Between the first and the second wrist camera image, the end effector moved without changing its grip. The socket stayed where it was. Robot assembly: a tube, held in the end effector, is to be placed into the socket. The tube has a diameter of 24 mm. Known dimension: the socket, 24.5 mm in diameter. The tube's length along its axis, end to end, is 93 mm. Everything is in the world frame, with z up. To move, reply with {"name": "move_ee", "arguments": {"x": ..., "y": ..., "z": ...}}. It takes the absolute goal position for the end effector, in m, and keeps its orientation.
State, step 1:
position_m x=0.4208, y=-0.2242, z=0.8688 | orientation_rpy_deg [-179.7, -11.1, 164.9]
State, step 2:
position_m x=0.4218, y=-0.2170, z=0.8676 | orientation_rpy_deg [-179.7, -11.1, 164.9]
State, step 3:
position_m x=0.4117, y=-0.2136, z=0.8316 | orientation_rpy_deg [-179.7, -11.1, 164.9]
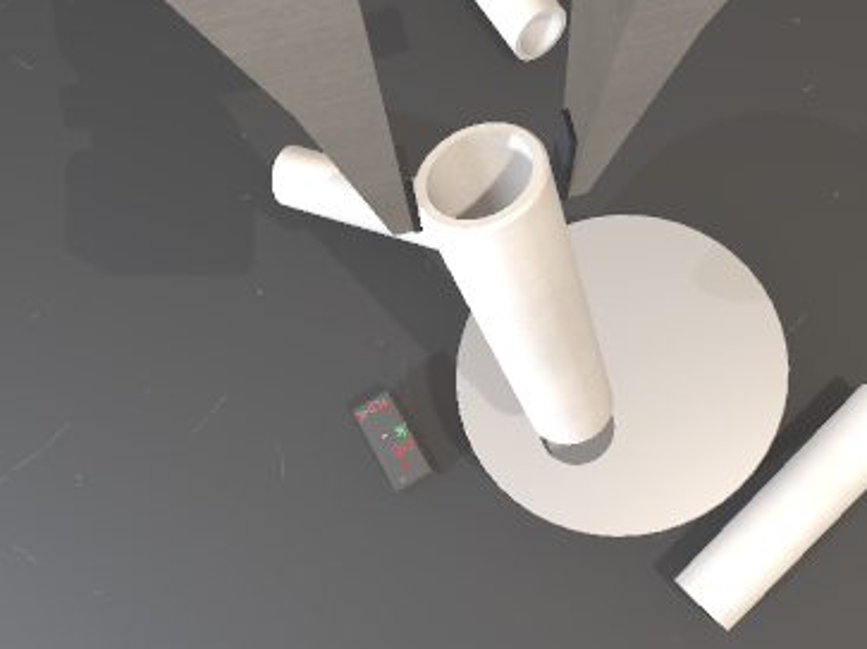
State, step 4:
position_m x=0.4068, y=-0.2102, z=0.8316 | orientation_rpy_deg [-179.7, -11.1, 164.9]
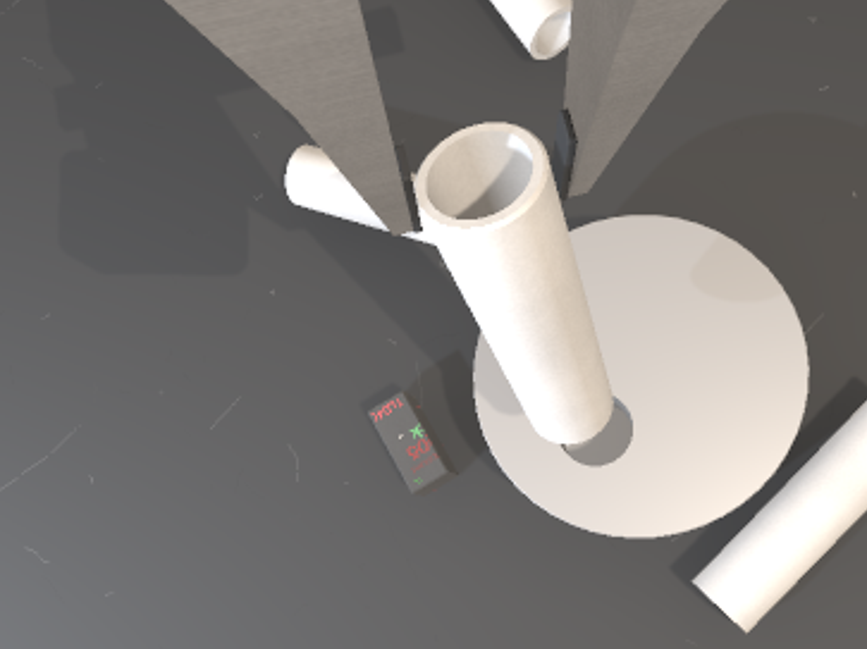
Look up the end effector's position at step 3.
x=0.4117, y=-0.2136, z=0.8316
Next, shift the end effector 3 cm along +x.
{"name": "move_ee", "arguments": {"x": 0.4368, "y": -0.2102, "z": 0.8316}}
